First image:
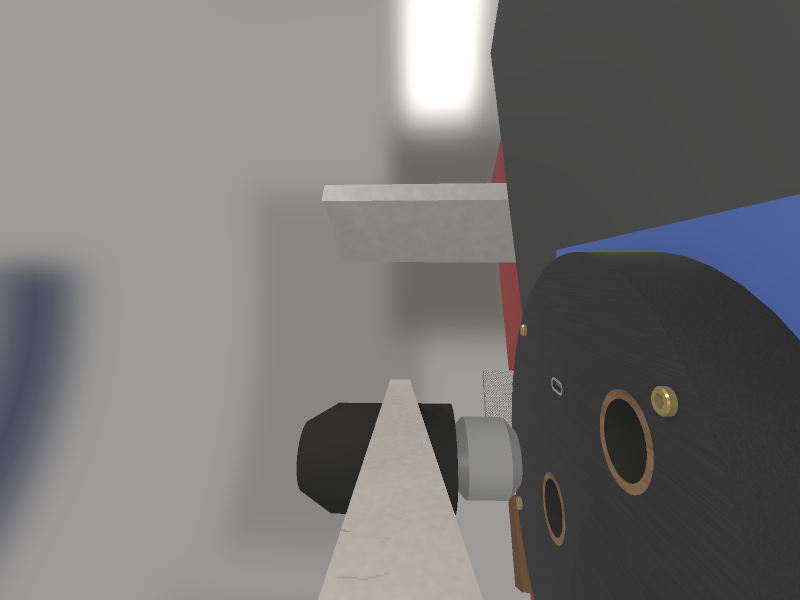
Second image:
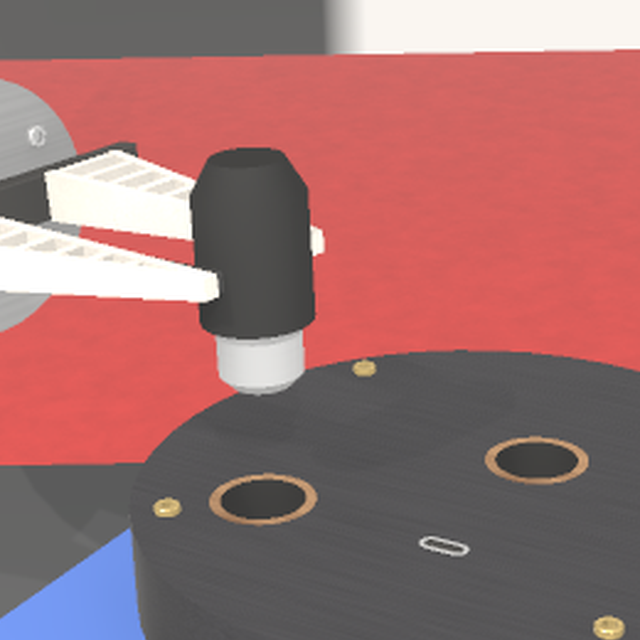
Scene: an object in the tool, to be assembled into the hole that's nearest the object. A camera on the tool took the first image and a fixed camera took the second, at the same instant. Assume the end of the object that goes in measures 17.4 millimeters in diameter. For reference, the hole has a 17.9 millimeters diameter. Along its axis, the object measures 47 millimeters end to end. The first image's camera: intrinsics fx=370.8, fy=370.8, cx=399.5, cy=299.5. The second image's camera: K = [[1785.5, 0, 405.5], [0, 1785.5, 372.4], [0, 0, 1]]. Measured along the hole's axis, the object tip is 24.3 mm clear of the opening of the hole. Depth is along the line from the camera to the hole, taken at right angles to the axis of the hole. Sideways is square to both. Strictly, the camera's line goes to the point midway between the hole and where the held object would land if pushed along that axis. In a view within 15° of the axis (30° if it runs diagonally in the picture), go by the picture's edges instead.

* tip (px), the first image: (514, 457)
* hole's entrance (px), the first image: (623, 439)
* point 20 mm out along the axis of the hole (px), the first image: (532, 436)
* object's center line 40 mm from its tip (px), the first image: (338, 455)
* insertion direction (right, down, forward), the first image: [1.00, 0.01, -0.07]
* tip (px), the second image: (262, 382)
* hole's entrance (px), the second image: (263, 499)
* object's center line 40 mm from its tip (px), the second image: (248, 193)
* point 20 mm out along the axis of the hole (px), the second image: (258, 411)
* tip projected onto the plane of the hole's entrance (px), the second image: (268, 488)
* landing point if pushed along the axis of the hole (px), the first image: (626, 461)
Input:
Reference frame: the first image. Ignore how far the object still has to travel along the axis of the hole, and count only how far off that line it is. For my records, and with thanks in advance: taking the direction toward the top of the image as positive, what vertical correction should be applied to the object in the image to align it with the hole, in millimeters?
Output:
+5 mm
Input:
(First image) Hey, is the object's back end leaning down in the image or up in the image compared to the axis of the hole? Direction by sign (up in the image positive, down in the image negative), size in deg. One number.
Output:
-1
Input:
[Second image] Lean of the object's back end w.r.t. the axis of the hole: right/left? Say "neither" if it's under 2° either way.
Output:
neither
